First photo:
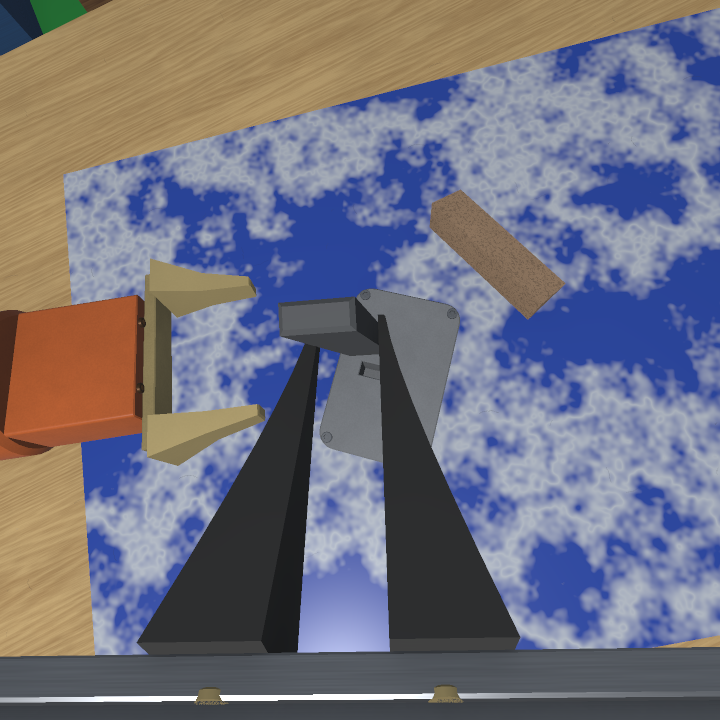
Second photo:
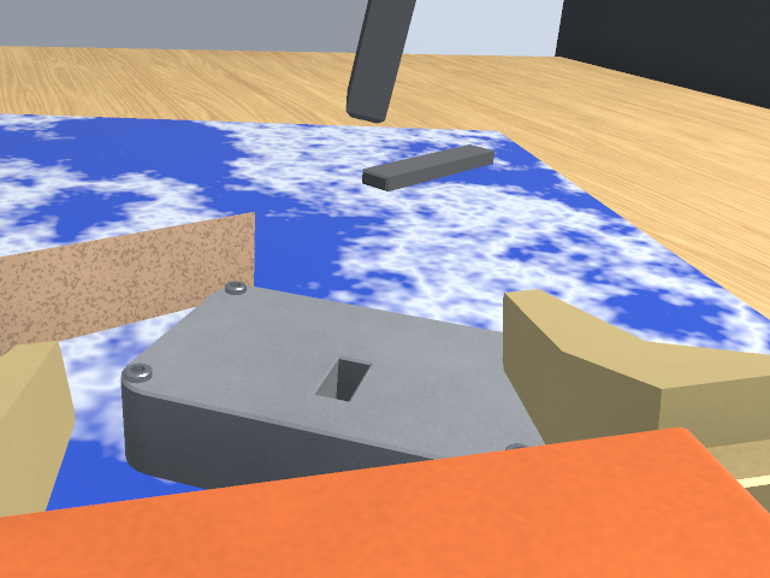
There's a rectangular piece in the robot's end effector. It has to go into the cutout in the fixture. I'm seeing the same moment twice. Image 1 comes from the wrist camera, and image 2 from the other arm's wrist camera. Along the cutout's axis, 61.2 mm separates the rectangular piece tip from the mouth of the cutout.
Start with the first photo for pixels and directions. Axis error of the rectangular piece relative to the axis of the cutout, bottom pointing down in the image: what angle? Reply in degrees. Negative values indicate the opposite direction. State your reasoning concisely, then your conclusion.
Bottom at (370, 346)
50 mm back along its center line: (351, 335)
If it were straight, that would be at (358, 309)
The difference has a component of 25.0 px down in the image
At about 2.91 px/mm, that's 25.0 / 2.91 = 8.6 mm
Its upper end leans asin(8.6 / 50) = 10° that way, so its bottom points up in the image
So: -10
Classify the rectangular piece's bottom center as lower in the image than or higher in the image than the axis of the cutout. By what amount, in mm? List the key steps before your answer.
Bottom at (370, 346), cutout at (375, 371)
Gap along the axis ≈ 61.2 mm
Pushed straight in, it lands at (378, 372)
Its miss has a component of 0.8 px down in the image
Scale that way ≈ 1.74 px/mm
Offset = 0.8 / 1.74 = 0.5 mm
So: Lower, 0.5 mm
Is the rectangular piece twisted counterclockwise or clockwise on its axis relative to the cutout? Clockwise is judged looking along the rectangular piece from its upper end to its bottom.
Counterclockwise
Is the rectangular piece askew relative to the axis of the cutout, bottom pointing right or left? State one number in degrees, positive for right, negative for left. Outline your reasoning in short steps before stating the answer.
Bottom at (370, 346)
50 mm back along its center line: (351, 335)
If it were straight, that would be at (358, 309)
The difference has a component of 7.4 px left
At about 3.02 px/mm, that's 7.4 / 3.02 = 2.5 mm
Its upper end leans asin(2.5 / 50) = 3° that way, so its bottom points right
So: 3
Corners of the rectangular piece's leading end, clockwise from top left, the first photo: (352, 341), (387, 338), (388, 351), (353, 353)
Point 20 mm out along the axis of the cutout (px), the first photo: (373, 364)
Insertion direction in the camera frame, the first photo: [0.10, 0.21, 0.97]
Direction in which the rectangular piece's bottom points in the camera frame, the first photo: [0.15, 0.04, 0.99]
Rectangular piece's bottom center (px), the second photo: (363, 110)
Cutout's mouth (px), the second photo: (343, 377)
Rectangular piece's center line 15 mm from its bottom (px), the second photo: (382, 35)
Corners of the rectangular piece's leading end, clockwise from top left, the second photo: (351, 98), (375, 104), (377, 123), (350, 117)
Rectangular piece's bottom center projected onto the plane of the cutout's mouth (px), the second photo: (345, 374)
